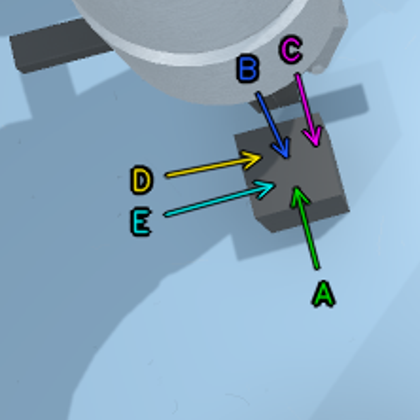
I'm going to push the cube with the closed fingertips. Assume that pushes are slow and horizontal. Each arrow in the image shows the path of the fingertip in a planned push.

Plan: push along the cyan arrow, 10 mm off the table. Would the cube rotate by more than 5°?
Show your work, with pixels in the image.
The push goes from [166, 214] to [271, 185].
In the image, it goes mostly right.
The center of mass is at [294, 175]. Projected to the push's height, it's at [297, 179].
The push's line passes through the center of mass.
Pushing right, through the center of mass, slides it with almost no turn.
Answer: No.
